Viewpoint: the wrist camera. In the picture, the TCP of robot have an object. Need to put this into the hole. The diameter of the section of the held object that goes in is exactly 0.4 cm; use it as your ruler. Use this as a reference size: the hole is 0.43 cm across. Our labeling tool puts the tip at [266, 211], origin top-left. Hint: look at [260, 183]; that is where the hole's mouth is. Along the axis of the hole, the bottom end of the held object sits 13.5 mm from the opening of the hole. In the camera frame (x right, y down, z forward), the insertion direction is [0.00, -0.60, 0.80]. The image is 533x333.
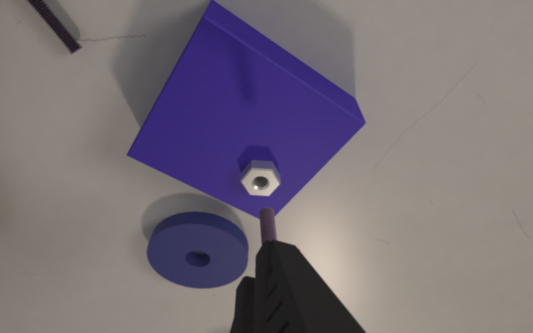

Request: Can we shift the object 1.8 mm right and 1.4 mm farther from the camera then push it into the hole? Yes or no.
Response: No. That move goes the wrong way. Tilt the object's tail end 4.0° left and 4.0° closer to the camera, pivoting on its tip. Shift the object 1.8 mm left and 1.4 mm farther from the camera. Then push it straight in.
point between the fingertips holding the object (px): [266, 269]
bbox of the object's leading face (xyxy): [259, 206, 274, 216]
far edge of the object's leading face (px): [266, 216]
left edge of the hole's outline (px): [253, 183]
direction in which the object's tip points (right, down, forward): [-0.07, -0.66, 0.75]
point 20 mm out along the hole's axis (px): [259, 233]
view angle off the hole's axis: 39.9°
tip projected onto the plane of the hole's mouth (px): [266, 179]
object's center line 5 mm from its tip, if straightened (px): [266, 225]
